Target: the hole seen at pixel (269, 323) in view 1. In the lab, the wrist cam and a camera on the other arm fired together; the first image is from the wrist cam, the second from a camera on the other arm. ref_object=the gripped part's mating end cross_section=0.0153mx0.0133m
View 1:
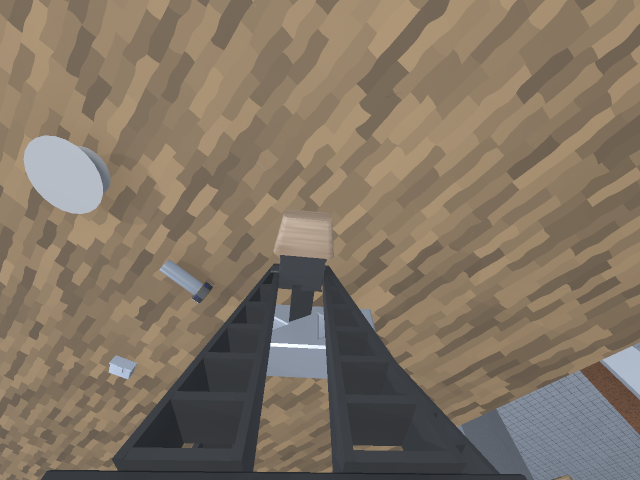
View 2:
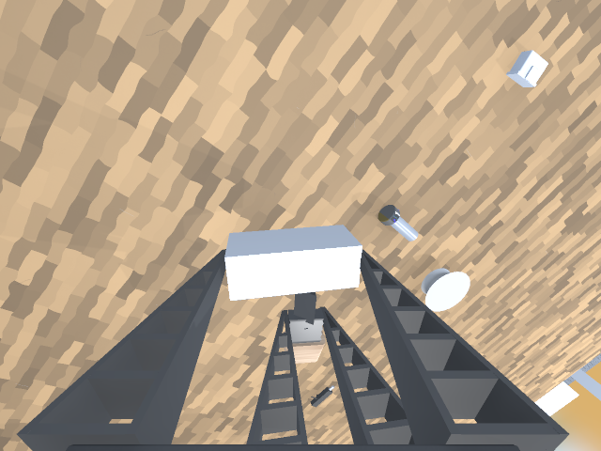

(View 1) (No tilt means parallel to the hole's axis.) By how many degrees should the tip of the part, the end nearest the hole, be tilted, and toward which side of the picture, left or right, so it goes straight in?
4° to the right

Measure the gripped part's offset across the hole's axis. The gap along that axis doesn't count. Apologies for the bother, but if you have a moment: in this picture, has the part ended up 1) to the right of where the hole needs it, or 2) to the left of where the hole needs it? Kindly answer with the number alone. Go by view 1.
1

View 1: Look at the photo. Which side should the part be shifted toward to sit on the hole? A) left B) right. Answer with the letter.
A

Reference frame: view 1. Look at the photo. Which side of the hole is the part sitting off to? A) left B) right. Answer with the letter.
B

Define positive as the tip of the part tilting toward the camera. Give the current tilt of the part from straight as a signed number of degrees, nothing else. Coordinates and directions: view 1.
3

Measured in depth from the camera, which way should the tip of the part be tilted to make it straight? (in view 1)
Away from the camera
